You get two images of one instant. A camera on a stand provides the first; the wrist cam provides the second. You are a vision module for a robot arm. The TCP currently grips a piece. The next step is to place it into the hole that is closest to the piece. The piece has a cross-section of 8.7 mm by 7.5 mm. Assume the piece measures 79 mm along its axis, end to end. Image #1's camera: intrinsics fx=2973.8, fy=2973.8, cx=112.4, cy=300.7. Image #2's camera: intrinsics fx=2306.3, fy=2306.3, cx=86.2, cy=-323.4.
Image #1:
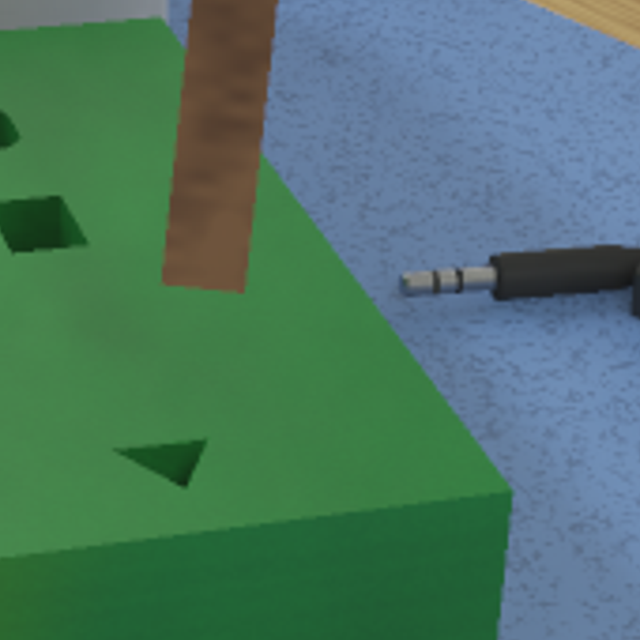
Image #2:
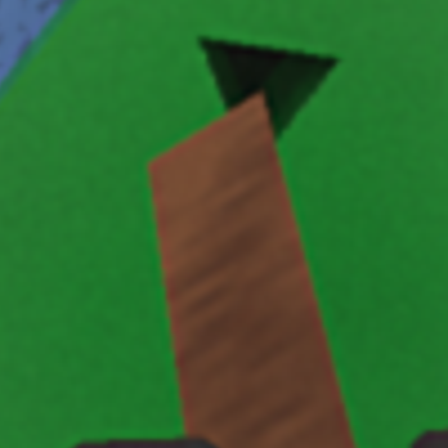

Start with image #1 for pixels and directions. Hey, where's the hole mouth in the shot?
(168,458)
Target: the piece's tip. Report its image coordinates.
(202,283)
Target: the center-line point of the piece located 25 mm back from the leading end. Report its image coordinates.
(229,46)
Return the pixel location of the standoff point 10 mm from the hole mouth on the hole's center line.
(172,377)
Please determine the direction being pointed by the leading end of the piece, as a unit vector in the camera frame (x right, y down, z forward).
[-0.10, 0.97, 0.24]
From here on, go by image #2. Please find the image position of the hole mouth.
(263,89)
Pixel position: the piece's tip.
(225,157)
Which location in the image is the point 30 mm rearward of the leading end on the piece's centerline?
(279,410)
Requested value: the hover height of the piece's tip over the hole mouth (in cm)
2.2 cm
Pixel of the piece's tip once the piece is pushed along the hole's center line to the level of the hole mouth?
(224,99)
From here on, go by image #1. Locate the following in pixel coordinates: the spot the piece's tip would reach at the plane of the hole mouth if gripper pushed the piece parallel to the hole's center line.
(194,463)
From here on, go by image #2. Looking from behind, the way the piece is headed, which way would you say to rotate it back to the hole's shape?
Clockwise.
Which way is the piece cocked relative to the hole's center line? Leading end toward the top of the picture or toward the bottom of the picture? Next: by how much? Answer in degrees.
Up, 14°
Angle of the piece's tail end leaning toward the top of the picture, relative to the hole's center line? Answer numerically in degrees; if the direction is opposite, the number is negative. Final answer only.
-14
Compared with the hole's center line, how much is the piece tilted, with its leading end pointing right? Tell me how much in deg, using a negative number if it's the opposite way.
-5
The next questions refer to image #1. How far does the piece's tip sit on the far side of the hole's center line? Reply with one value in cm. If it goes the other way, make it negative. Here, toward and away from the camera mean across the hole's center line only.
-0.1
